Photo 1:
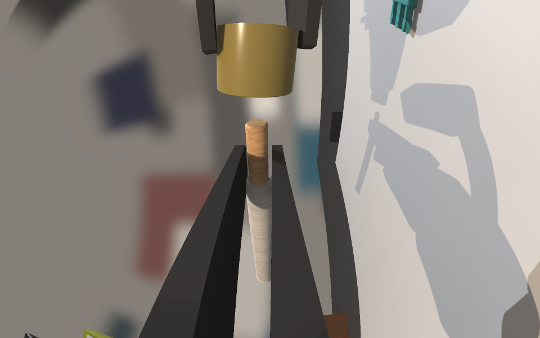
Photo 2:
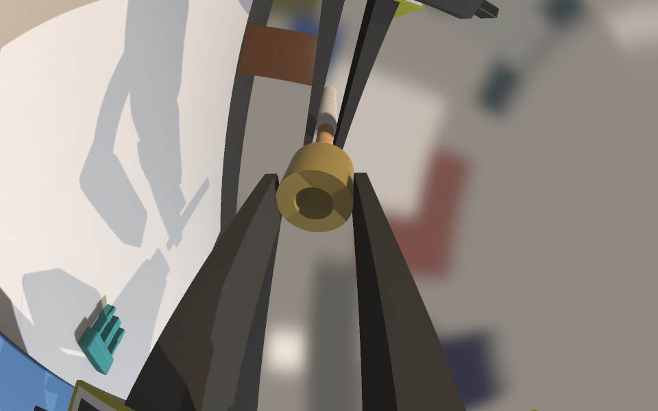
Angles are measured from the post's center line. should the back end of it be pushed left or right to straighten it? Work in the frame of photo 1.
left

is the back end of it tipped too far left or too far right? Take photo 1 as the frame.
right

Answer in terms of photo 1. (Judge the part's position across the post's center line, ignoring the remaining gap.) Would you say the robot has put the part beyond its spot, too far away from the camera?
Yes
